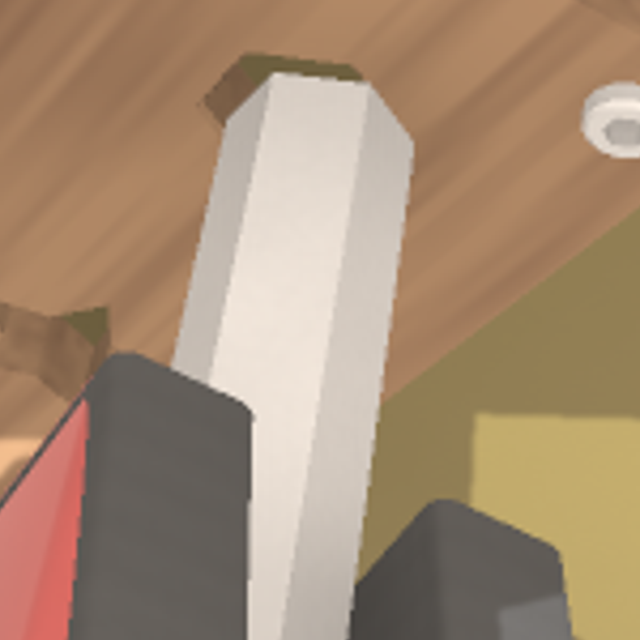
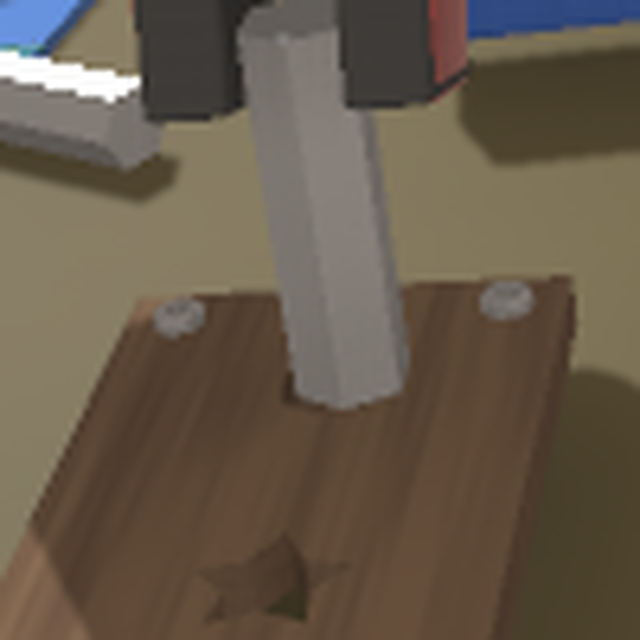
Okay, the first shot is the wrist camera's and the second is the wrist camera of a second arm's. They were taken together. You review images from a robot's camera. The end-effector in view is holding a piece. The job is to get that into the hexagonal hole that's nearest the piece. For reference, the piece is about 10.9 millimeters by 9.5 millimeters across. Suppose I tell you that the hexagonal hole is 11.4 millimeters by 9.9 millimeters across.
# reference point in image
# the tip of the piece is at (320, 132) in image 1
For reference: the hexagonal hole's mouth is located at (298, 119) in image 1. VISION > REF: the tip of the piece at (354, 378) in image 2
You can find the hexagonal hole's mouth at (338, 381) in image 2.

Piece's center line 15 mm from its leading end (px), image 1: (279, 355)
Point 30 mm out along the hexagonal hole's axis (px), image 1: (199, 615)
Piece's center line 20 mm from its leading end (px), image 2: (322, 177)
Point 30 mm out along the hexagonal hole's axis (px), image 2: (288, 75)
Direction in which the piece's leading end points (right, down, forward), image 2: [0.06, 0.81, 0.58]
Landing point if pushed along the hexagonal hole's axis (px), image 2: (354, 380)
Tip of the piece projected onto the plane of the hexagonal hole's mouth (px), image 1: (320, 129)
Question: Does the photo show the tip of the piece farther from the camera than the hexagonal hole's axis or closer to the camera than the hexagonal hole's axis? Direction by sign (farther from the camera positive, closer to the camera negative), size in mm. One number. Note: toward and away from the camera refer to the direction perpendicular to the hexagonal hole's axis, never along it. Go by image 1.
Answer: 0.5
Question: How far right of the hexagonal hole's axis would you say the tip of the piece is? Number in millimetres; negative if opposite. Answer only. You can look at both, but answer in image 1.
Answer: 1.4
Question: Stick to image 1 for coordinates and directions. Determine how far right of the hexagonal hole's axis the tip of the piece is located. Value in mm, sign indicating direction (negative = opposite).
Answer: 1.4
